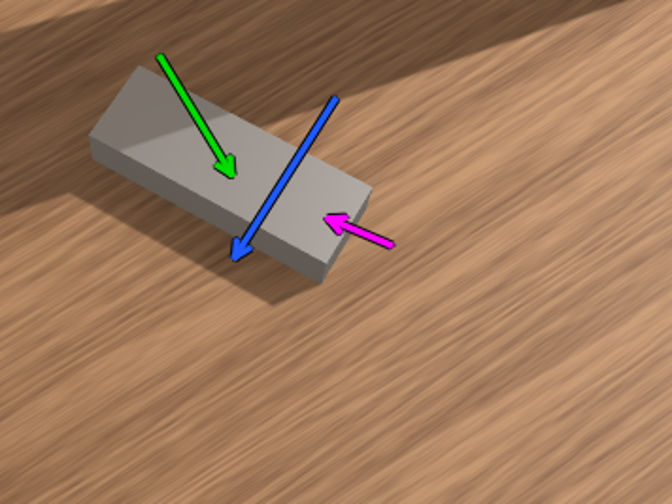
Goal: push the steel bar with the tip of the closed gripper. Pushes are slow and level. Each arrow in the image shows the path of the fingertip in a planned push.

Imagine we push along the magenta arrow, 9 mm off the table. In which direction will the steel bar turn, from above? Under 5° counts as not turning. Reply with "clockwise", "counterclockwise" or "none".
none
